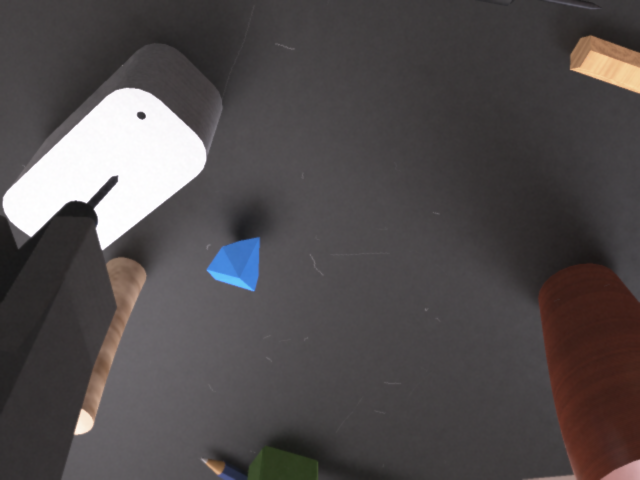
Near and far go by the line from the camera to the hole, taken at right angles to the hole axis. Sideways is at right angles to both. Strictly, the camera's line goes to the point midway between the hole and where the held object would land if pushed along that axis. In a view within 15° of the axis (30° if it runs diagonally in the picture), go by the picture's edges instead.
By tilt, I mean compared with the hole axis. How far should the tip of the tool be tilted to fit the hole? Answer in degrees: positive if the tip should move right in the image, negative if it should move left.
-7°

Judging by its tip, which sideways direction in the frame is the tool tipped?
Right

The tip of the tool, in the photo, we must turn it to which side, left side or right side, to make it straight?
left

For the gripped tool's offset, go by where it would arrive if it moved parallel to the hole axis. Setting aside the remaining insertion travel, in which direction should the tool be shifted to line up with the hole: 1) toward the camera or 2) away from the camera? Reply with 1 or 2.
1

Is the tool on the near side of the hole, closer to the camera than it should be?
No

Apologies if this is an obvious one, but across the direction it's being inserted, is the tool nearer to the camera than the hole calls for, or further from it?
further

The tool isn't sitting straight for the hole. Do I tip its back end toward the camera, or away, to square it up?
Away

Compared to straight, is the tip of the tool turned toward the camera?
No
